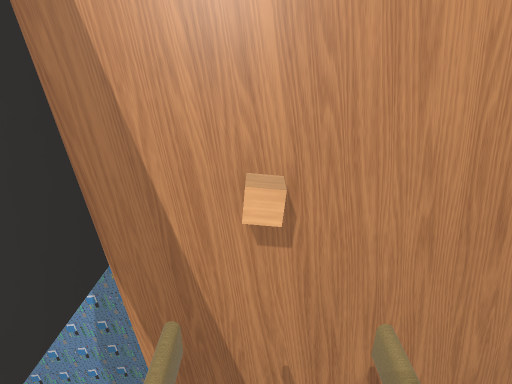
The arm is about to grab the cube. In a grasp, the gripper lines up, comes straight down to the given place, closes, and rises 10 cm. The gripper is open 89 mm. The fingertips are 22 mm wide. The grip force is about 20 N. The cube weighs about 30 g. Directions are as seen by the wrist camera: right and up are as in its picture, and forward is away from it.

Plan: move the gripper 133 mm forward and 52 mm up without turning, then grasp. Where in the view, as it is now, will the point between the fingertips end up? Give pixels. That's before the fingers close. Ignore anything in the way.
(266, 210)

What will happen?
The fingers miss it, and close on air.

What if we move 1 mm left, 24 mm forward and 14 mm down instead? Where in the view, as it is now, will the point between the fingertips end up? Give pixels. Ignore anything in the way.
(273, 344)

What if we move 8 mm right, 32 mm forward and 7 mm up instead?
(287, 301)

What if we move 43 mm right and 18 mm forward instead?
(358, 324)

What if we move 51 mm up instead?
(277, 231)

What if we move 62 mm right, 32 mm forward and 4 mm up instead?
(383, 306)

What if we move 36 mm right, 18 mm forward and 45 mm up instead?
(344, 238)
